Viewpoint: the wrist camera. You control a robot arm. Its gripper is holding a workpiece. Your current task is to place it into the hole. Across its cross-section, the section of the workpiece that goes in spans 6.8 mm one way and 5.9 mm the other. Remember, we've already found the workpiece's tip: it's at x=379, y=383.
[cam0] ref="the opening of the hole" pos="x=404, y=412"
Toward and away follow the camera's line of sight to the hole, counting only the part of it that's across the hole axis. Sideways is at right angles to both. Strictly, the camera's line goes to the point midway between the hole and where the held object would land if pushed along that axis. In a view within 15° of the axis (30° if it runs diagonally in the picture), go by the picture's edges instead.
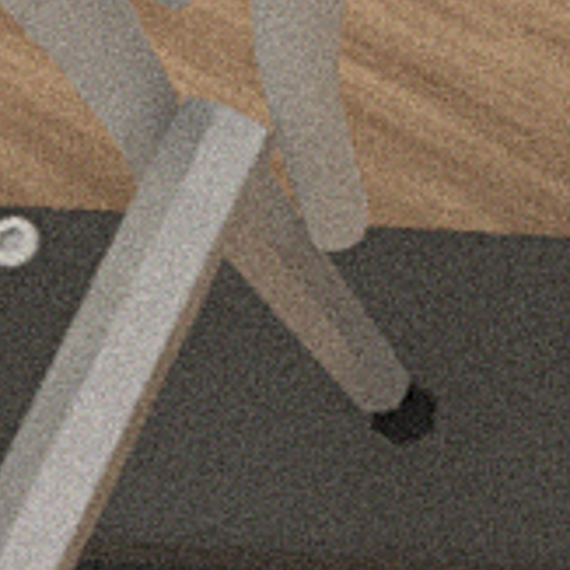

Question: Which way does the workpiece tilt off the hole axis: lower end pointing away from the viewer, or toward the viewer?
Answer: away
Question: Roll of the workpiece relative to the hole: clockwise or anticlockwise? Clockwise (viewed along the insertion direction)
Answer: clockwise
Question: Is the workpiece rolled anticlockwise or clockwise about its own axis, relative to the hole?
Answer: clockwise
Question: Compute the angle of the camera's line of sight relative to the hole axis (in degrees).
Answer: 17
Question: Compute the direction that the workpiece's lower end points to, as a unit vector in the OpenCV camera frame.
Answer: [0.01, 0.27, 0.96]
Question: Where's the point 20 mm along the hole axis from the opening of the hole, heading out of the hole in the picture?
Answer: x=382, y=357
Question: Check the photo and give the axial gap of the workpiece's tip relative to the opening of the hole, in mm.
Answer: 11.4
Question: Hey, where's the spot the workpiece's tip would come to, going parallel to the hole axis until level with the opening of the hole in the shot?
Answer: x=391, y=414
